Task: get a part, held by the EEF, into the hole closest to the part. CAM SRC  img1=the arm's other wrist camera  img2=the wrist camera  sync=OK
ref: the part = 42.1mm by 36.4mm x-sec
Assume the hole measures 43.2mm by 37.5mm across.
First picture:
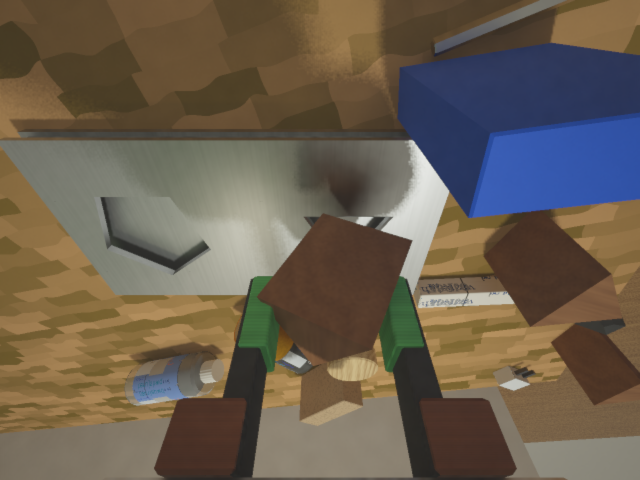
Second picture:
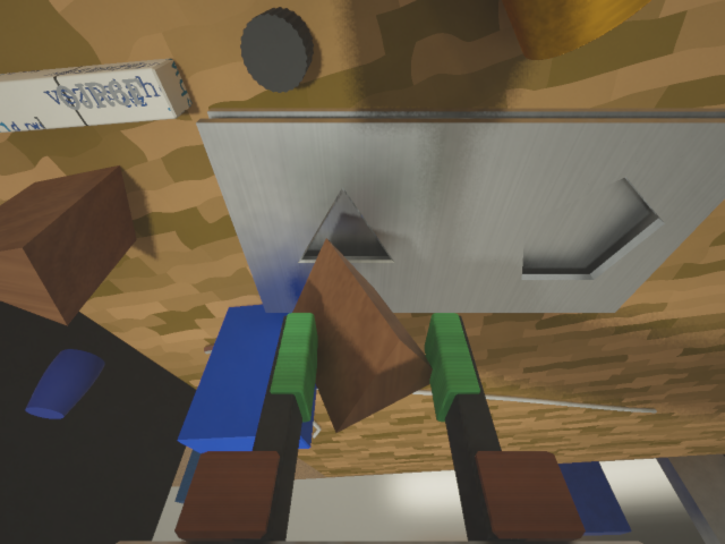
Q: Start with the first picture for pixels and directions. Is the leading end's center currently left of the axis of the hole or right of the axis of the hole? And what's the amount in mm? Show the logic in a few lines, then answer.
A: Leading end at [362, 245], hole at [346, 236]
Gap along the axis ≈ 17.5 mm
Pushed straight in, it lands at [358, 223]
Its miss has a component of 13.7 px right
Scale that way ≈ 1.88 px/mm
Offset = 13.7 / 1.88 = 7.3 mm
So: Right, 7.3 mm
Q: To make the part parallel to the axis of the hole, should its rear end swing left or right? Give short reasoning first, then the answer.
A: Leading end at [362, 245]
50 mm back along its center line: [313, 334]
If it were straight, that would be at [380, 344]
The difference has a component of 65.5 px left
At about 2.88 px/mm, that's 65.5 / 2.88 = 22.7 mm
Its rear end leans asin(22.7 / 50) = 27° that way, so its leading end points right
So: Right
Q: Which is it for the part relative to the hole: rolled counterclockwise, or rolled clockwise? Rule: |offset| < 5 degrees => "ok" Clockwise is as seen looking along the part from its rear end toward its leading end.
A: ok
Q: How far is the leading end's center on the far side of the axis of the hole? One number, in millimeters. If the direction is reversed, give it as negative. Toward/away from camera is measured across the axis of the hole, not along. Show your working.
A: The first picture: leading end at [362, 245], hole at [346, 236]
The second picture: leading end at [331, 284], hole at [345, 241]
Let g be the gap along the axis, d the offset away from the first picture's camera, and s the offset to the right in the first picture
s ≈ 7.3 mm
In the first picture it looks 4.9 mm out along the axis: 0.64 g + 0.77 d - 0.03 s = 4.9
In the second picture it looks 18.7 mm out along the axis: 0.64 g - 0.74 d + 0.21 s = 18.7
Solving: g = 17.6 mm, d = -8.0 mm
So: -8.0
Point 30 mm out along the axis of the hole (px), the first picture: [351, 278]
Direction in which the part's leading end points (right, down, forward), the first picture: [0.45, -0.62, 0.64]
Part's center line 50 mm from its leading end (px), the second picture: [391, 380]
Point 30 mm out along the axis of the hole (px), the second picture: [342, 292]
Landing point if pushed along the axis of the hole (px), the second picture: [334, 256]
